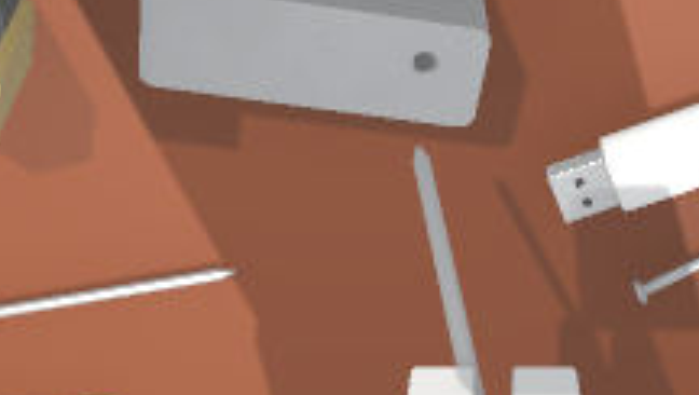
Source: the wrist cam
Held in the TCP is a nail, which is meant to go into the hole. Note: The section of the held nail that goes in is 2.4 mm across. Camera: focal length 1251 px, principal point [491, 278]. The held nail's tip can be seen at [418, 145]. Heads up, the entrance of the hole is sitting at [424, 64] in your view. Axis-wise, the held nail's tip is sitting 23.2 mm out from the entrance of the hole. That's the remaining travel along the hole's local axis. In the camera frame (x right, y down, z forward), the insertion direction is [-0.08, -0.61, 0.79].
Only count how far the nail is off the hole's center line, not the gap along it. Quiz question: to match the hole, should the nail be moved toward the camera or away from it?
Toward it
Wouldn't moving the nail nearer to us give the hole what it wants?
Yes
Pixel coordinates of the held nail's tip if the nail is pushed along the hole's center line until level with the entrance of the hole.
[413, 70]
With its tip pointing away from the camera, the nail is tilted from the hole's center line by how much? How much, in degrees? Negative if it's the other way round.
-3
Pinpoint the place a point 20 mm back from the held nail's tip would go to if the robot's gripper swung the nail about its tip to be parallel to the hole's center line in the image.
[422, 224]
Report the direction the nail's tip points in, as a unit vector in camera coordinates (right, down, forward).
[-0.17, -0.64, 0.75]
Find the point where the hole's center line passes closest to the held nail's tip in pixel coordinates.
[430, 139]
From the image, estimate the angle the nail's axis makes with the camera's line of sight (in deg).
35
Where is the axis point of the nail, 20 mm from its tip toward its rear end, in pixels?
[436, 229]
